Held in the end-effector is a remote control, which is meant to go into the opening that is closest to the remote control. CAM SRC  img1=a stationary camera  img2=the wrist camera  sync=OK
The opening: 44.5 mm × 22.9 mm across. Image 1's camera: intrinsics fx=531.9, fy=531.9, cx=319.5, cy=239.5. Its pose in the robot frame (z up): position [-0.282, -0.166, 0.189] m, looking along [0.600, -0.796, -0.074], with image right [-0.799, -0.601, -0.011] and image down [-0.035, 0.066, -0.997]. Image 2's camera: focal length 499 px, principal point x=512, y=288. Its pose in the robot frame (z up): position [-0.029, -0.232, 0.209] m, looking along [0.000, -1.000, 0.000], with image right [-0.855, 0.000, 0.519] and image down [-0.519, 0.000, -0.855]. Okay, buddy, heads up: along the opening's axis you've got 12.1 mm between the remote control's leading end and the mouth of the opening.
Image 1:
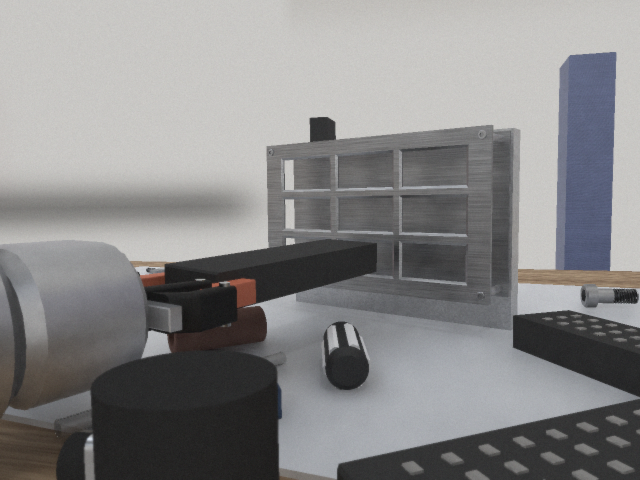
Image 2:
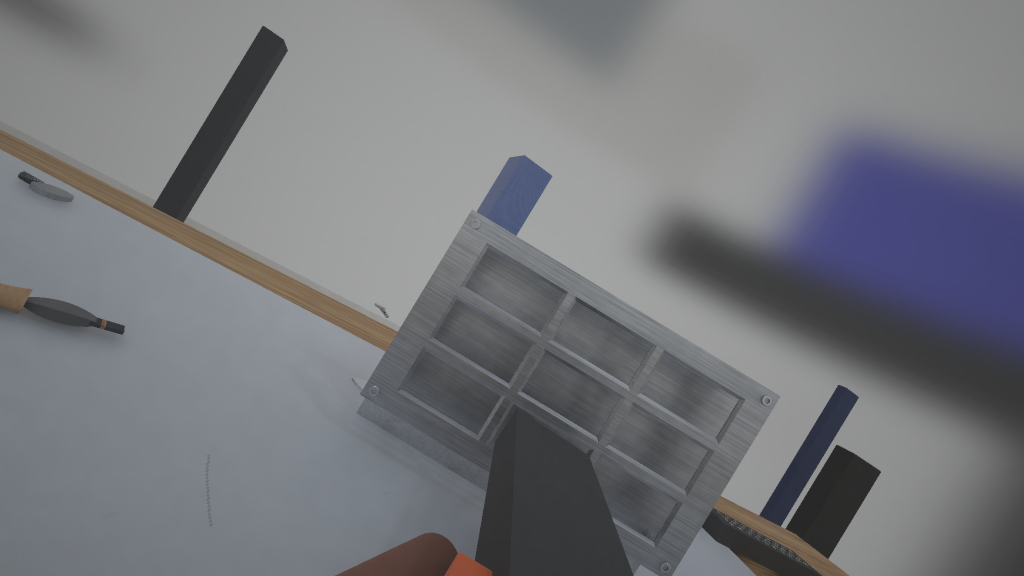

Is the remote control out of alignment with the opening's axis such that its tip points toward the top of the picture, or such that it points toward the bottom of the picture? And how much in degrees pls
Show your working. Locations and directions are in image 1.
Tip at x=352, y=254
50 mm back along its center line: x=306, y=263
If it were straight, that would be at x=307, y=261
The difference has a component of 2.1 px toward the bottom of the picture
At about 1.63 px/mm, that's 2.1 / 1.63 = 1.3 mm
Its tail end leans asin(1.3 / 50) = 1° that way, so its tip points toward the top of the picture
So: up, 1°
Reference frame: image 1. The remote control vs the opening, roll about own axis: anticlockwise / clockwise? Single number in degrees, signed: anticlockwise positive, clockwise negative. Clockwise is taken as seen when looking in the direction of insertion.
-2
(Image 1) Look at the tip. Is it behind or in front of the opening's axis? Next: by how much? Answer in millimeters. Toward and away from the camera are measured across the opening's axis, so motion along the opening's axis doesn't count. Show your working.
Image 1: tip at x=352, y=254, opening at x=363, y=257
Image 2: tip at x=541, y=447, opening at x=539, y=447
Let g be the gap along the axis, d the offset away from image 1's camera, and s the offset downward in image 1
s ≈ -3.5 mm
In image 1 it looks 7.4 mm out along the axis: 0.54 g + 0.84 d + 0.01 s = 7.4
In image 2 it looks 0.4 mm out along the axis: 0.31 g - 0.48 d + 0.82 s = 0.4
Solving: g = 12.2 mm, d = 1.0 mm
So: behind, 1.0 mm
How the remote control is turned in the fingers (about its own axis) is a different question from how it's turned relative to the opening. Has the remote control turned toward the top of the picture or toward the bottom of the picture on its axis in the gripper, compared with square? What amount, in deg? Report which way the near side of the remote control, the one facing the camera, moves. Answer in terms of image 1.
down, 2°
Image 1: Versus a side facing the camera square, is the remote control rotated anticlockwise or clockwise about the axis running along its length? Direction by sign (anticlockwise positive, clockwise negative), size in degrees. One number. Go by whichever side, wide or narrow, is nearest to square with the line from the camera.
-15
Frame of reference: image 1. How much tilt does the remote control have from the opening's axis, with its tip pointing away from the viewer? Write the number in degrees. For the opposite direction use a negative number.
-1
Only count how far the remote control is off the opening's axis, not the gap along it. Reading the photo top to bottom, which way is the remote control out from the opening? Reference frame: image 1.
Toward the top
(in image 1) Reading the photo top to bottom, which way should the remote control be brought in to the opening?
Toward the bottom
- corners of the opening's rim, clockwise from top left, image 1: x=337, y=240, x=391, y=242, x=391, y=276, x=338, y=271
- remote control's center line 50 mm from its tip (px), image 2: x=546, y=492
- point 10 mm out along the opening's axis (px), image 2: x=541, y=453
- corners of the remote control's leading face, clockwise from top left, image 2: x=517, y=410, x=585, y=455, x=565, y=484, x=498, y=440
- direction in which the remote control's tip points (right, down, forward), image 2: [0.02, -0.02, 1.00]
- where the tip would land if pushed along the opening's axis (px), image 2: x=540, y=439
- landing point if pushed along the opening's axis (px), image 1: x=361, y=253
